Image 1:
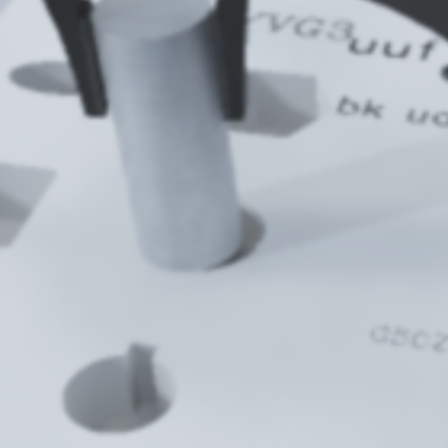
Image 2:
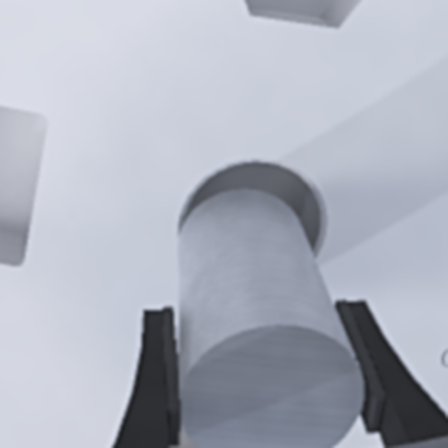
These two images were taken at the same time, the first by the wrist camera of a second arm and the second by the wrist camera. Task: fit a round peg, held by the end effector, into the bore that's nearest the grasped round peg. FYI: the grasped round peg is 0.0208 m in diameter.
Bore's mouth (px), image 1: (203,231)
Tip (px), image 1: (190,238)
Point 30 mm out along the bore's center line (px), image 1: (188,99)
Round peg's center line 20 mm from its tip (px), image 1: (175,152)
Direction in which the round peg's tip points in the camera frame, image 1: [0.07, 0.70, 0.71]
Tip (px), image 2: (241,247)
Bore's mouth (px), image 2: (253,228)
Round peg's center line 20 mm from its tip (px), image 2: (251,297)
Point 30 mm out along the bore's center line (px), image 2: (282,304)
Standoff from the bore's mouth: 1 mm
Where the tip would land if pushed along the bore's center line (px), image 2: (240,246)
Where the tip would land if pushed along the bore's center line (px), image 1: (190,241)
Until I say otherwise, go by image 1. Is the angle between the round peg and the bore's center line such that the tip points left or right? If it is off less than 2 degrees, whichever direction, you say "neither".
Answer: Right
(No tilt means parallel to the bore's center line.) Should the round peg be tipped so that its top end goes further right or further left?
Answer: right
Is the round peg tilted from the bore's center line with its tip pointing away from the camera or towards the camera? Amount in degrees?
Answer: 0 degrees
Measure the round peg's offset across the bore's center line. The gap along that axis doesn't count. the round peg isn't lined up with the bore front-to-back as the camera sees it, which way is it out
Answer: forward, toward the camera
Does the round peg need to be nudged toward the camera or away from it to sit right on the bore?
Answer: Away from it
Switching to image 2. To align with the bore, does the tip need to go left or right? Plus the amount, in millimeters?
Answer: Right, 3 mm
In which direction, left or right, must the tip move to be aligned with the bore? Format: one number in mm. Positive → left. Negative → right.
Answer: -3
